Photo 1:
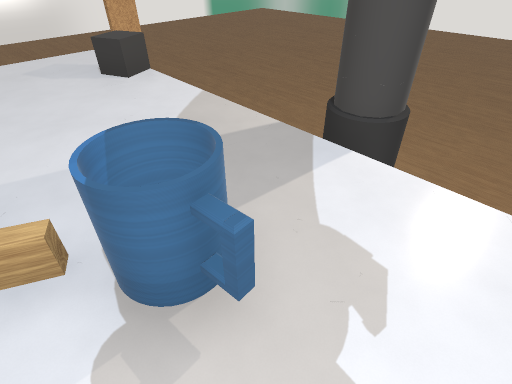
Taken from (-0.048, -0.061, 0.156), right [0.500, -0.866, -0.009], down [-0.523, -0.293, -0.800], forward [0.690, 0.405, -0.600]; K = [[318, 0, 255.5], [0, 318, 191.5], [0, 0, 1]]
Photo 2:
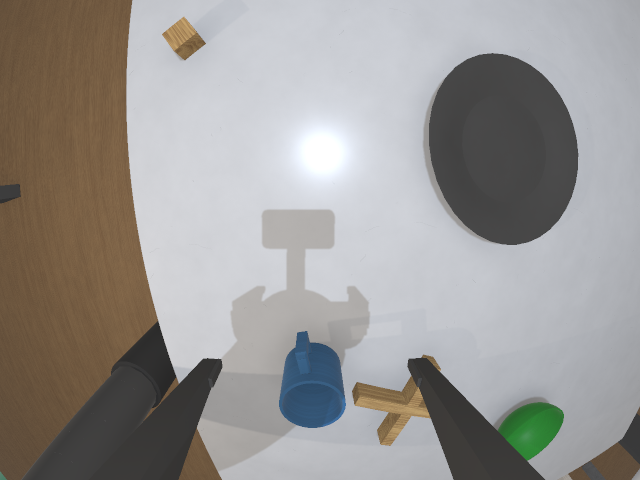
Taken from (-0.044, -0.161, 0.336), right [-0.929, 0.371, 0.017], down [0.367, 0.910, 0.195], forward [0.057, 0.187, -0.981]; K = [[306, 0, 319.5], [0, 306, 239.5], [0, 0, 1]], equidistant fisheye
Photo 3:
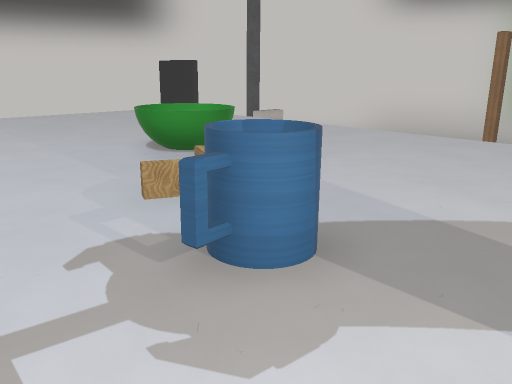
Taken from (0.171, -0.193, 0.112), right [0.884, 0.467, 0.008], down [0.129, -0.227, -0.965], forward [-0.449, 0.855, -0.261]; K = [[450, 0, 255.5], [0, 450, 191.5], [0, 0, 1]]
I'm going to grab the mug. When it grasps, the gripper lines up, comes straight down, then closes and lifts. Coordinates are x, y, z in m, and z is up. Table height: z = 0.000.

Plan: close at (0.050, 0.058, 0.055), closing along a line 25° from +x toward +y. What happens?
A finger hits the mug on the way in.
